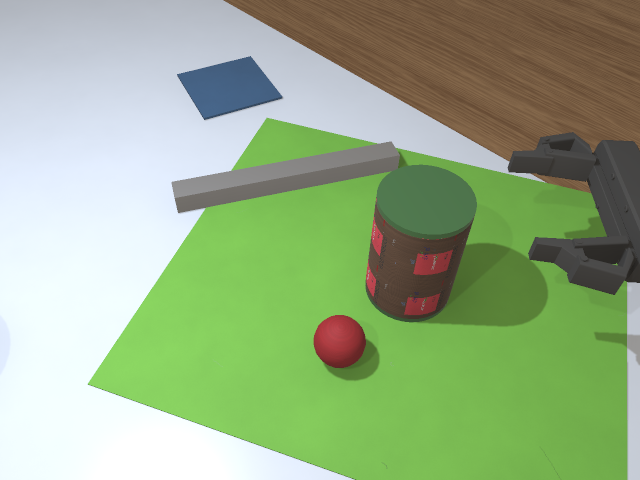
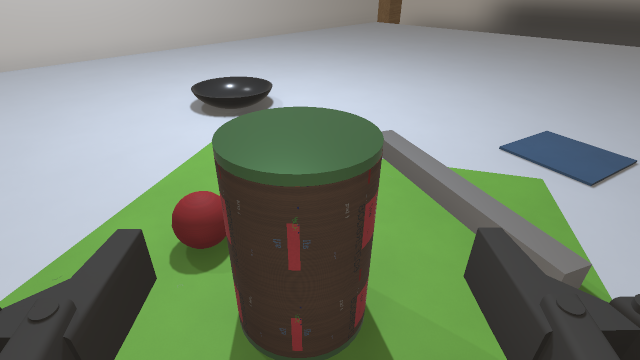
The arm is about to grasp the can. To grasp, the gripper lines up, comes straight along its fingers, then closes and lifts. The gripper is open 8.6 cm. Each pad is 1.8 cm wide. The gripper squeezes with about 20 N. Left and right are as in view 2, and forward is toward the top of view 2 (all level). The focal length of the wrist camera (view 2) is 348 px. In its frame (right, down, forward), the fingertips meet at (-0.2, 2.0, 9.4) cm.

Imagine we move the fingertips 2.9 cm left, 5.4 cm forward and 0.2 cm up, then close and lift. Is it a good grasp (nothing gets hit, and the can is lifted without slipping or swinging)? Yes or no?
No

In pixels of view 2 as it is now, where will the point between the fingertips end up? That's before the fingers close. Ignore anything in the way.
(241, 158)
